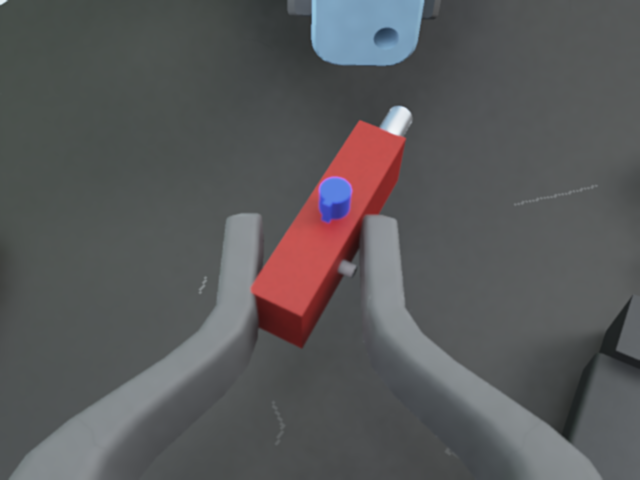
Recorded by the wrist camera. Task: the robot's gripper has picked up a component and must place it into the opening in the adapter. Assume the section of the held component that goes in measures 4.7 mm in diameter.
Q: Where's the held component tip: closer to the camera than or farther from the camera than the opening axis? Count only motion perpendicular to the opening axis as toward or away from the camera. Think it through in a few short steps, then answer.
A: Tip at [401, 115], opening at [386, 38]
Gap along the axis ≈ 20.5 mm
Pushed straight in, it lands at [395, 49]
Its miss has a component of 11.6 px farther from the camera
Scale that way ≈ 4.16 px/mm
Offset = 11.6 / 4.16 = 2.8 mm
So: Farther
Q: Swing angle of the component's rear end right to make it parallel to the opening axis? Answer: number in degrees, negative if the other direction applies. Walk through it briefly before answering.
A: Tip at [401, 115]
30 mm back along its center line: [328, 234]
If it were straight, that would be at [413, 242]
The difference has a component of 83.8 px left
At about 6.24 px/mm, that's 83.8 / 6.24 = 13.4 mm
Its rear end leans asin(13.4 / 30) = 27° that way, so its tip points right
So: +27
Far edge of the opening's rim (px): [387, 49]
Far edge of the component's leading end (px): [402, 124]
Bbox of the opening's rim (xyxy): [373, 27, 399, 49]
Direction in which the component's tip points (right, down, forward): [0.46, -0.74, 0.49]
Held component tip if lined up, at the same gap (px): [391, 104]
